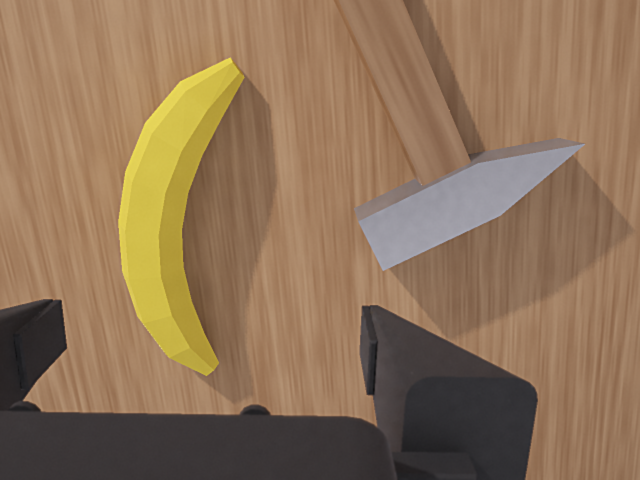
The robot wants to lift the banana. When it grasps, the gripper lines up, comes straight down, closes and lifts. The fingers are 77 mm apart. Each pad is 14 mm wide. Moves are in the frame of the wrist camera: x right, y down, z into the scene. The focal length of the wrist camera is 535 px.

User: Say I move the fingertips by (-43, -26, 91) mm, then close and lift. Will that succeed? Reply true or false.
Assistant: true

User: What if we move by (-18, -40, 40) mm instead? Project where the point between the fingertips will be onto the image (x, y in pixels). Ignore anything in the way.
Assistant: (183, 189)

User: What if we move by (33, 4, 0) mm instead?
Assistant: (340, 340)

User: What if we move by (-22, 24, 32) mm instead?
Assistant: (164, 385)

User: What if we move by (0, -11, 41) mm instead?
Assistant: (237, 273)
